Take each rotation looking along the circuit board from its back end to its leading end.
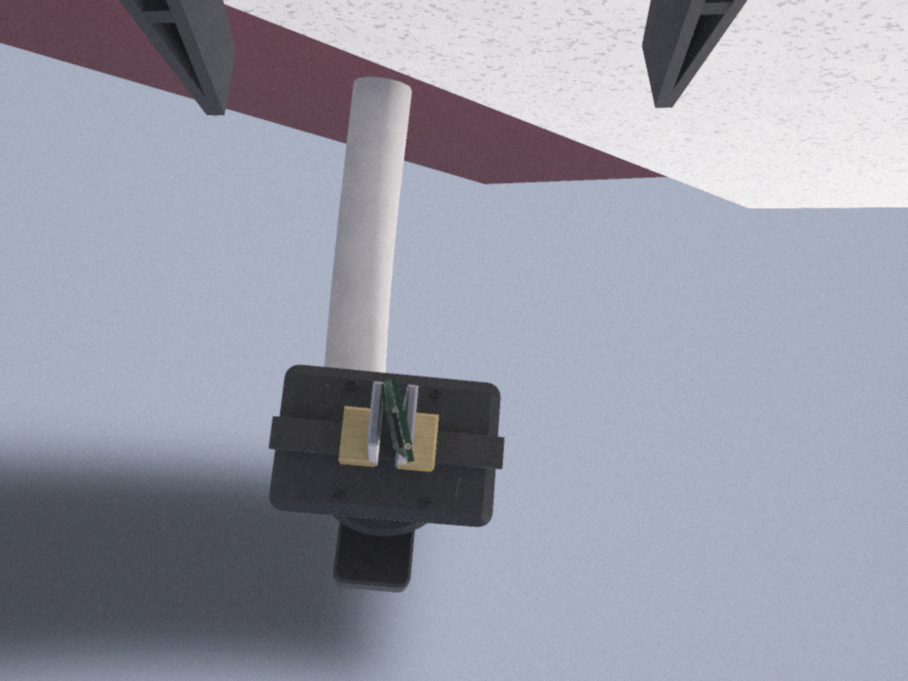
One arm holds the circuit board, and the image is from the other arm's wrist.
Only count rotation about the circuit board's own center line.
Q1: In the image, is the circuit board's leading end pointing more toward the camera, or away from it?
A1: Toward

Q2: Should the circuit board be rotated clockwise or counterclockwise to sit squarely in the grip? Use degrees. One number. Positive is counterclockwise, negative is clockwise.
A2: 18
